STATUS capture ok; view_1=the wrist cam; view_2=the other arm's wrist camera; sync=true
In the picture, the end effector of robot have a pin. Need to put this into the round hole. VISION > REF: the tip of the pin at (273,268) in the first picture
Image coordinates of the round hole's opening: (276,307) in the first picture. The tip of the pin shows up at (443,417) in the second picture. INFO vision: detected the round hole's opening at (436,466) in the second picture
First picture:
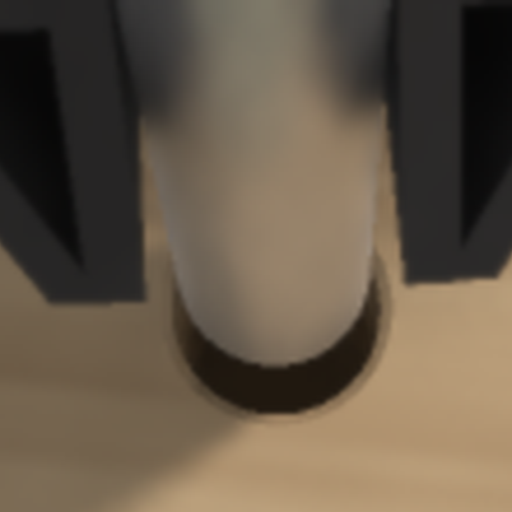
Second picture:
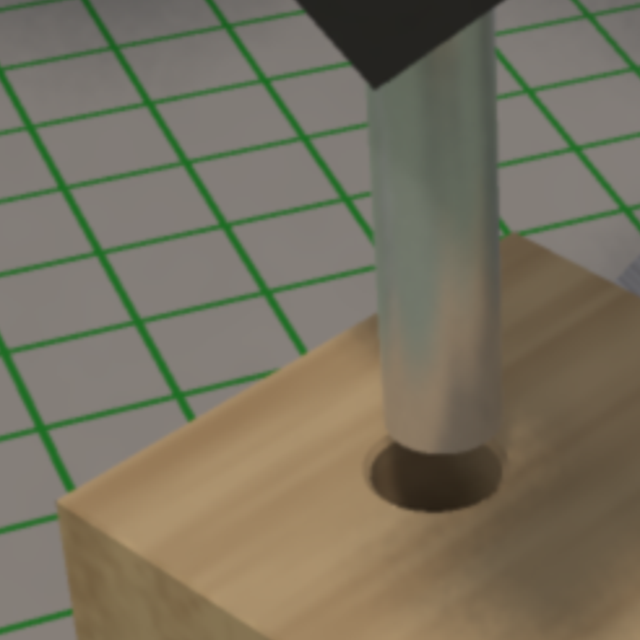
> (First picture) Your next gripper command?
Shift the pin 0.9 mm toward the bottom of the picture. Then push it straight in.
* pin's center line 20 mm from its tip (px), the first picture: (266,173)
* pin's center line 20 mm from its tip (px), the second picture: (435,201)
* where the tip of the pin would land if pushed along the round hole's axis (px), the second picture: (445,470)
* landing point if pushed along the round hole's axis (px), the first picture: (275,289)
